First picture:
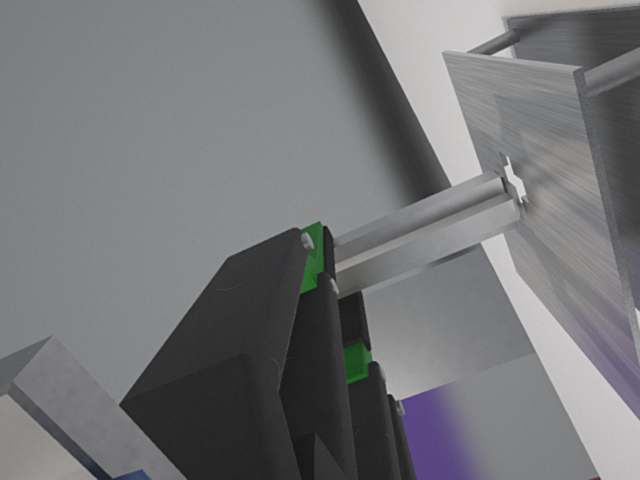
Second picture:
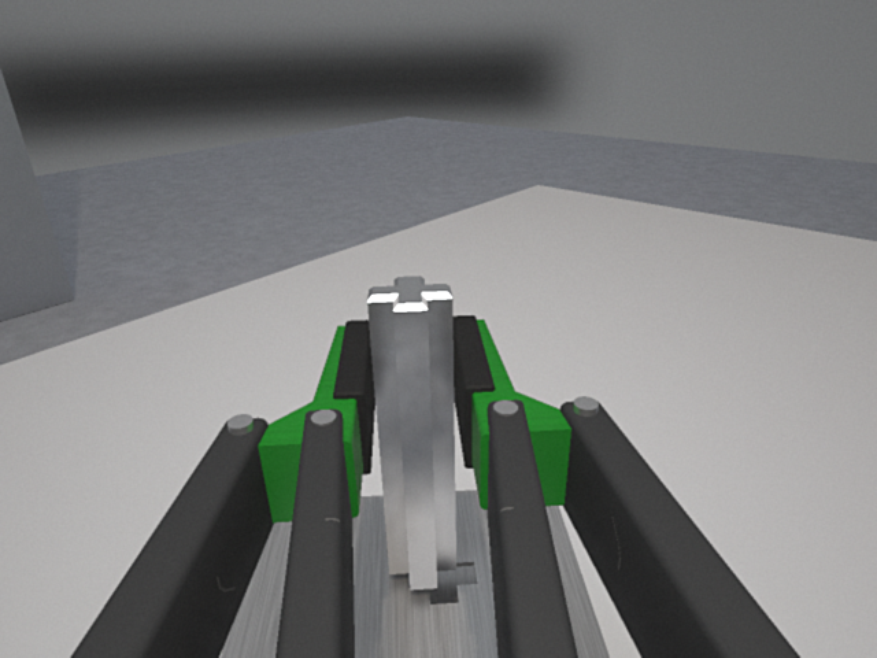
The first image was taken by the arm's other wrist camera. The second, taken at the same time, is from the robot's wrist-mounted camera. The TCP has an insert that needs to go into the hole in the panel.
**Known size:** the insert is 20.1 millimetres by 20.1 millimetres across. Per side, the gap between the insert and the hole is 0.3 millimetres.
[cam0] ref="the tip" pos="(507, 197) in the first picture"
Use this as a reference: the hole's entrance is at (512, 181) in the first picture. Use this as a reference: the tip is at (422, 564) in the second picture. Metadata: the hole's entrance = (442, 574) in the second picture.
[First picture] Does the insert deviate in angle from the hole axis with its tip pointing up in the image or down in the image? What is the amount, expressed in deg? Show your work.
Tip at (507, 197)
50 mm back along its center line: (372, 253)
If it were straight, that would be at (372, 254)
The difference has a component of 0.9 px up in the image
At about 2.77 px/mm, that's 0.9 / 2.77 = 0.3 mm
Its back end leans asin(0.3 / 50) = 0° that way
So: 0°

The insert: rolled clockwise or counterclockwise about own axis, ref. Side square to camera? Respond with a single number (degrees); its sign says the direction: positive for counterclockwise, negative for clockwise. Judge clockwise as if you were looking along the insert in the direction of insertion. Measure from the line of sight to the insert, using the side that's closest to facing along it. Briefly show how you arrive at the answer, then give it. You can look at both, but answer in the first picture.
Across its tip, its midline runs from (500, 174) to (514, 218)
Square to the camera, that would run from (496, 173) to (518, 221)
So it's rolled about 27° clockwise
So: -27

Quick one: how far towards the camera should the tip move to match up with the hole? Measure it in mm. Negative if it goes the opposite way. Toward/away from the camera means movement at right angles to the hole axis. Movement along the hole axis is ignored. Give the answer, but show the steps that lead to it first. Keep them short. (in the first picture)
The first picture: tip at (507, 197), hole at (512, 181)
The second picture: tip at (422, 564), hole at (442, 574)
Let g be the gap along the axis, d the offset away from the first picture's camera, and s the offset downward in the first picture
s ≈ 4.2 mm
In the first picture it looks 3.2 mm out along the axis: 0.97 g + 0.24 d = 3.2
In the second picture it looks 2.9 mm out along the axis: 0.66 g + 0.66 d - 0.37 s = 2.9
Solving: g = 2.2 mm, d = 4.6 mm
So: +4.6

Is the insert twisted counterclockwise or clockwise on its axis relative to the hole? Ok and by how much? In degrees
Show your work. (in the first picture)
Across its tip, its midline runs from (500, 174) to (514, 218)
Matched to the hole, that would run from (500, 174) to (514, 218)
So it's rolled about 0°
So: 0°

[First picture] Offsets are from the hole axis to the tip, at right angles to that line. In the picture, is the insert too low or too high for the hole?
It's too low in the picture.

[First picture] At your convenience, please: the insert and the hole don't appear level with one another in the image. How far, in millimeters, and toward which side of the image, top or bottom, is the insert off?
Toward the bottom, 4.2 mm

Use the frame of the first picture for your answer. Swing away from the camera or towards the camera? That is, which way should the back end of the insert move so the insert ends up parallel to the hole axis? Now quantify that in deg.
1° towards
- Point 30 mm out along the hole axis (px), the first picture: (426, 218)
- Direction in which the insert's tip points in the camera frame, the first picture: [0.90, -0.39, -0.20]
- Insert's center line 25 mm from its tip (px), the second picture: (419, 501)
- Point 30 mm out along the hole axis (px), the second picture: (440, 499)
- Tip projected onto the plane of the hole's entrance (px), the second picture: (423, 570)
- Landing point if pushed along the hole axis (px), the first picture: (514, 194)
